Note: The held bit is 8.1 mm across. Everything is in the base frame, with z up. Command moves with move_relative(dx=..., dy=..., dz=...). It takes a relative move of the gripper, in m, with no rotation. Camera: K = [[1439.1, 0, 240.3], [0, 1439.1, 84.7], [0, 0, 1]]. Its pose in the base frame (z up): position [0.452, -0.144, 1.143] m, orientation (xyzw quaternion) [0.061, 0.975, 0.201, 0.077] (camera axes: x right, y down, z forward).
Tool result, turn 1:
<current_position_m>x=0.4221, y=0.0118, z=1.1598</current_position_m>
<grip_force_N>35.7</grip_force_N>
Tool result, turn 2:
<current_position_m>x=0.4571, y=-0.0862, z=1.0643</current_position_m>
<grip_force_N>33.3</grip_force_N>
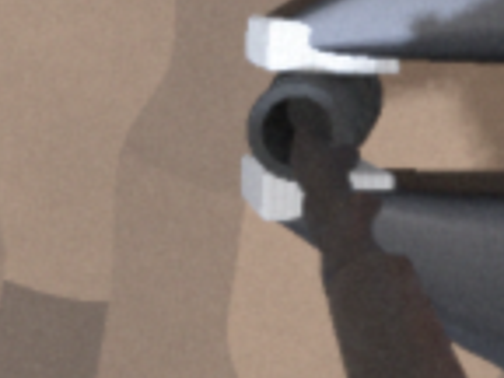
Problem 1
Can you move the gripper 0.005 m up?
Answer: move_relative(dx=0.0000, dy=0.0000, dz=0.0050)
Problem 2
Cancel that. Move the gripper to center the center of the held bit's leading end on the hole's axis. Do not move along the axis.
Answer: move_relative(dx=0.0028, dy=-0.0020, dz=-0.0006)
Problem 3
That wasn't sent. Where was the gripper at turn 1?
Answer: x=0.4221, y=0.0118, z=1.1598
